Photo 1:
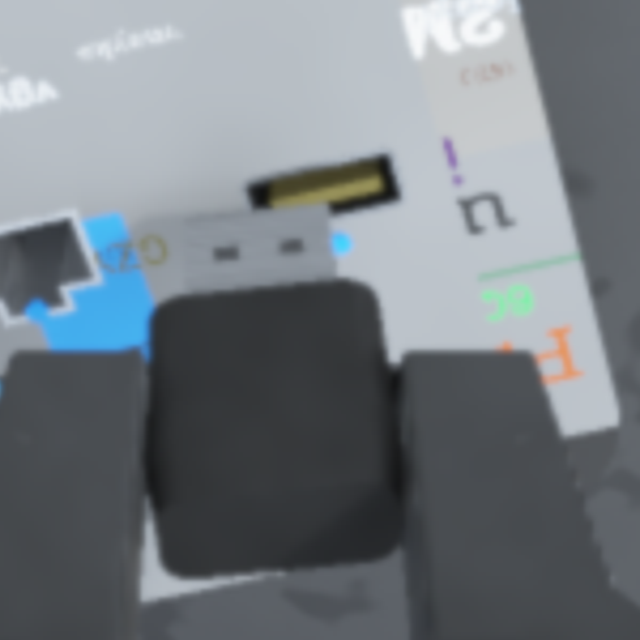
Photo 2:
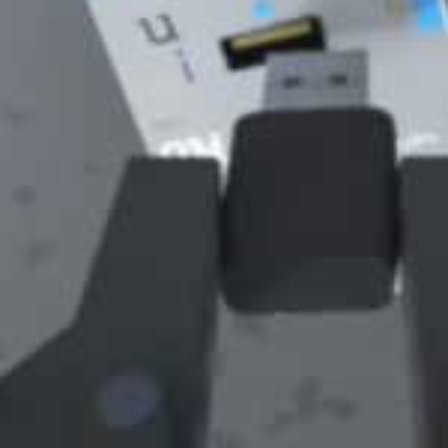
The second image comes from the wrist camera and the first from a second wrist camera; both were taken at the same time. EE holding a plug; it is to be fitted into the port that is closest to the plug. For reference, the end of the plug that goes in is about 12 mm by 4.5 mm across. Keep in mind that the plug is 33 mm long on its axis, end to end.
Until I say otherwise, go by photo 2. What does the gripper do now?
Swing the plug's back end 2° to the right, pivoting on its tip. Twist it 10° anticlockwise, as seen from its back end. Move the plug 5.6 mm to the left. Then slide it straight in.

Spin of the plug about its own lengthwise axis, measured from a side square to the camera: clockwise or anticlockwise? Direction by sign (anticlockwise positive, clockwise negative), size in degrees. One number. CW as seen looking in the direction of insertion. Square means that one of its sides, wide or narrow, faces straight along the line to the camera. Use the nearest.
8
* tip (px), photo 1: (258, 230)
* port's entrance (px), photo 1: (323, 192)
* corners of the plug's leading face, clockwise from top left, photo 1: (184, 215), (328, 200), (332, 245), (190, 260)
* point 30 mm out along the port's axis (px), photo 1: (338, 449)
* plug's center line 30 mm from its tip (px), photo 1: (276, 494)
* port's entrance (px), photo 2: (273, 44)
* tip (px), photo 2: (318, 65)
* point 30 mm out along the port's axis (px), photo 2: (264, 220)
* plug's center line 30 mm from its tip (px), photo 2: (308, 259)
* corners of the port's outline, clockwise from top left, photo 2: (217, 38), (317, 15), (328, 50), (229, 73)
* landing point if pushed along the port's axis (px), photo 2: (318, 42)
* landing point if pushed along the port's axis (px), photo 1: (258, 196)

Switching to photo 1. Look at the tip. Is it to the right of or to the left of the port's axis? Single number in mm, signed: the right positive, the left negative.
-5.6
